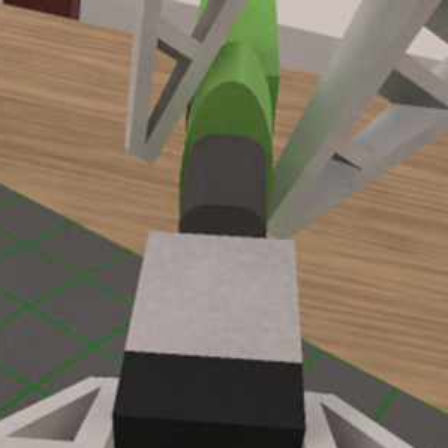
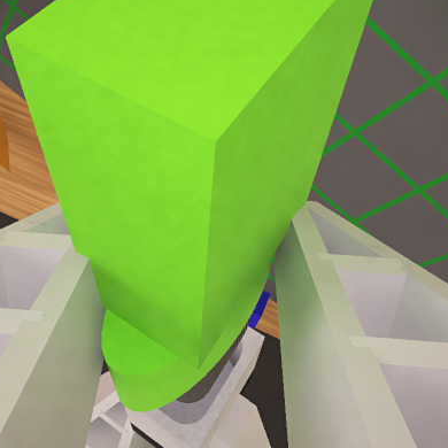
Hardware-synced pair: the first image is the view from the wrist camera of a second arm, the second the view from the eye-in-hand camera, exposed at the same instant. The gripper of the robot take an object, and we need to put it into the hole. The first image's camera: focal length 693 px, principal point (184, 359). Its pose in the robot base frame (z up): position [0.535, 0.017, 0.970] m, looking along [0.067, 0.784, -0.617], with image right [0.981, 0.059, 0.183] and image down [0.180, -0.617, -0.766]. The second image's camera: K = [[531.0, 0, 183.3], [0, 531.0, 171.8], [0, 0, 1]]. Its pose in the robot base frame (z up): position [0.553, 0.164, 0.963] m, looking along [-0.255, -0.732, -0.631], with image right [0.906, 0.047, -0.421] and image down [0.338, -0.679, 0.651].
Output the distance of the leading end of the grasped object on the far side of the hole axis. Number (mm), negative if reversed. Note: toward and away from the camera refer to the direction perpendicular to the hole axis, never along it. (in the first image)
0.2

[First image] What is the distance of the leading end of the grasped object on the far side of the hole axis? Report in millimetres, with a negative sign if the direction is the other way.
0.2

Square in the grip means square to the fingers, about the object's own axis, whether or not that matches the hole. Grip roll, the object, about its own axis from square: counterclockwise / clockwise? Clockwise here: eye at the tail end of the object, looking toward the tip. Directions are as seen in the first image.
Clockwise

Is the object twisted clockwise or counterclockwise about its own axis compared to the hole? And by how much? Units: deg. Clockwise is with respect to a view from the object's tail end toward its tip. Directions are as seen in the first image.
0 degrees
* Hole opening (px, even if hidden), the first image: (215, 318)
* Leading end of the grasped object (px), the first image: (220, 265)
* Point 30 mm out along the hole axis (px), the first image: (225, 178)
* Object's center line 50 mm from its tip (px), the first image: (232, 90)
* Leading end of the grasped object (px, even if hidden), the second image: (198, 343)
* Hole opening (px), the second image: (195, 365)
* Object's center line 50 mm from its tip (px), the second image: (214, 110)
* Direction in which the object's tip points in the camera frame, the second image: [0.00, 0.61, 0.79]
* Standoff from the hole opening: 9.9 mm
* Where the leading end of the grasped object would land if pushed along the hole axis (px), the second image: (196, 364)
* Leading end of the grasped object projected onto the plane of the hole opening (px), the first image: (216, 319)
